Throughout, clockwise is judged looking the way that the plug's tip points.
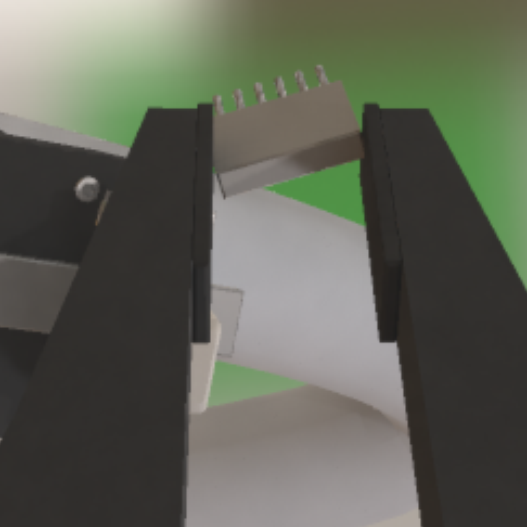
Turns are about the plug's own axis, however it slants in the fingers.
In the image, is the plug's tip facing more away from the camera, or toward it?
away
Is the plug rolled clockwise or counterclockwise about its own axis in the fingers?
counterclockwise
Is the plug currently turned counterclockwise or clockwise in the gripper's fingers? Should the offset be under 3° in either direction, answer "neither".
counterclockwise
